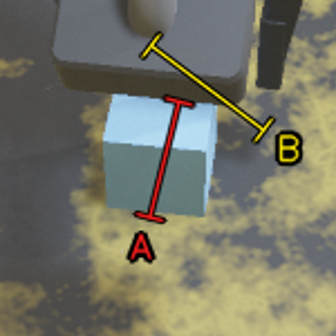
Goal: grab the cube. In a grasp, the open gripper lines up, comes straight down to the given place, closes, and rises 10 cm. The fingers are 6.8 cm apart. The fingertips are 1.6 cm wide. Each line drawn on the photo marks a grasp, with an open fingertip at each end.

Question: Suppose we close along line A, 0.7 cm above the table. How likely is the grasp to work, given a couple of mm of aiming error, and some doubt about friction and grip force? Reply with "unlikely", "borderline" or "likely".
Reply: likely
